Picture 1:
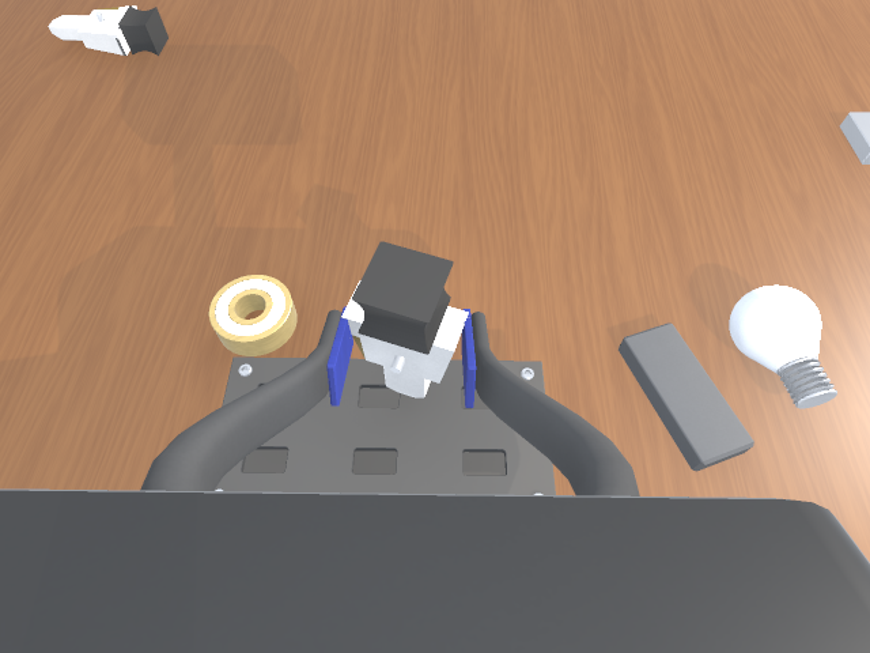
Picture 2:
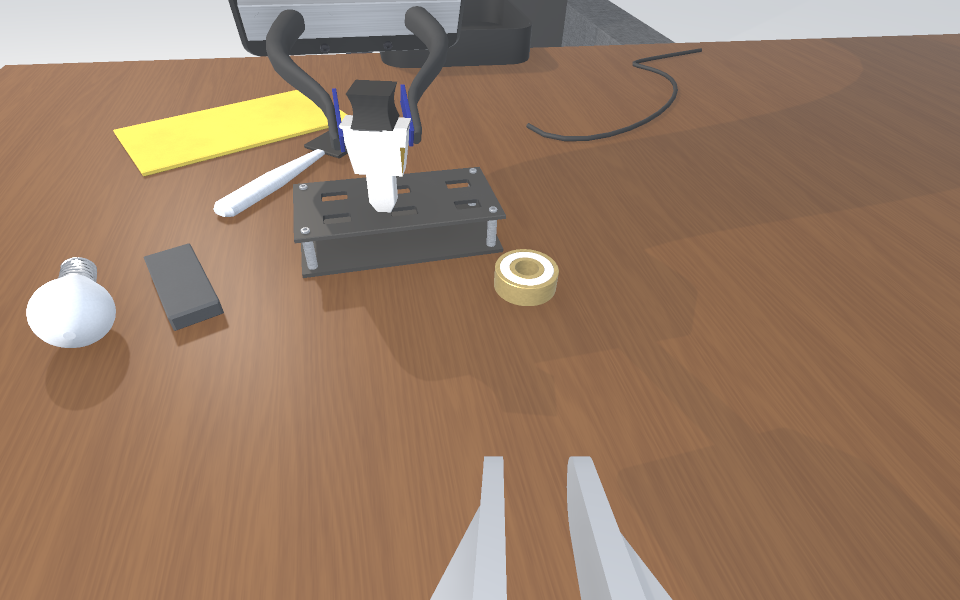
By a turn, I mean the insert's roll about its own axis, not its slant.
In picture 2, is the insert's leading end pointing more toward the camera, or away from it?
away

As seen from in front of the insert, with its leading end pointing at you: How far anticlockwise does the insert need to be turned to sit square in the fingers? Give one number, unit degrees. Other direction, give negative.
-18

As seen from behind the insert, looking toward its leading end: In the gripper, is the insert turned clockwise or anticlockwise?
clockwise

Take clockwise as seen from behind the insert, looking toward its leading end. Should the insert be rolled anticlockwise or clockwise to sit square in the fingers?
anticlockwise

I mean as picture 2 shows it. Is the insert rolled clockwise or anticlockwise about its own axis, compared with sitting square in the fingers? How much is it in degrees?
18° clockwise
